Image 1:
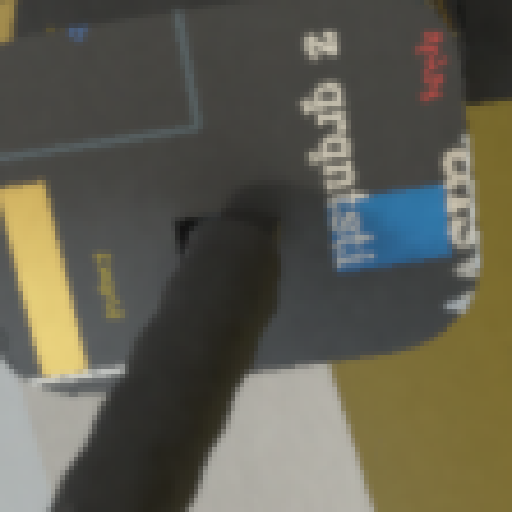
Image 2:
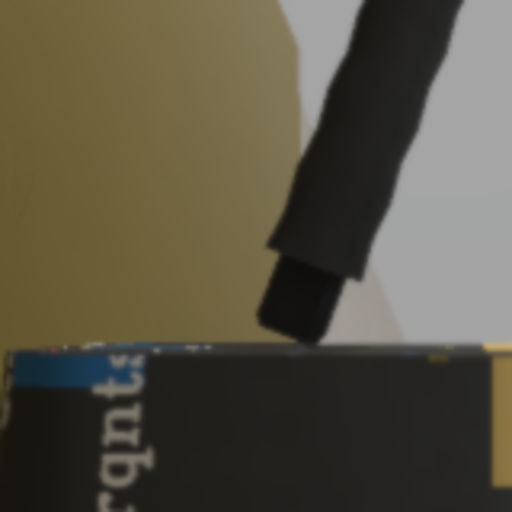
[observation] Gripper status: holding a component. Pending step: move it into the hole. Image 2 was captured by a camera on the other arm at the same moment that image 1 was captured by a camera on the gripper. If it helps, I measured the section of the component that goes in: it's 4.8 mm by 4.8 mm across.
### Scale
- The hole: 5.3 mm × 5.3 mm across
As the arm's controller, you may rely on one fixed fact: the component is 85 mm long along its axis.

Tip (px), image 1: (254, 230)
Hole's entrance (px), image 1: (208, 241)
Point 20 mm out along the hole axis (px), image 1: (222, 393)
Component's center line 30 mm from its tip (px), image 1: (135, 478)
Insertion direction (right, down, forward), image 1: [0.01, -0.47, 0.88]
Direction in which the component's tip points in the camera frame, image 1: [0.34, -0.48, 0.80]
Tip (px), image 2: (287, 335)
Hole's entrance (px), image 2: (335, 346)
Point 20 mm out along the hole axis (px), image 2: (341, 109)
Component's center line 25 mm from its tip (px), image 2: (393, 56)
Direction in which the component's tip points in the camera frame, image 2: [-0.34, 0.91, -0.22]
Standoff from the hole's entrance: 0.9 mm
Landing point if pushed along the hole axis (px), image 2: (287, 346)
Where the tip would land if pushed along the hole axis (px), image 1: (253, 224)
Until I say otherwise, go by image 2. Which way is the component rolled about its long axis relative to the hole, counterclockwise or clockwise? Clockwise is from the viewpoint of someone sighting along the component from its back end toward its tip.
Clockwise
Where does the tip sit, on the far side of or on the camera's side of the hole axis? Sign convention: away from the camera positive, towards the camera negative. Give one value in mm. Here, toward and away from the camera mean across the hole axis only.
-0.5
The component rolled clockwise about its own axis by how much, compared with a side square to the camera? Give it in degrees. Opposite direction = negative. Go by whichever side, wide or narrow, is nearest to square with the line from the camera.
18
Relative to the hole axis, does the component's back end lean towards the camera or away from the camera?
Towards
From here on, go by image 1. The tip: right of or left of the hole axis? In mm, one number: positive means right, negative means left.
3.8
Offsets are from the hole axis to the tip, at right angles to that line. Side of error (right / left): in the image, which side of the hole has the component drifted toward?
Right
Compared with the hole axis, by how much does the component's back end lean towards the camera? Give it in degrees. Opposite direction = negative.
0
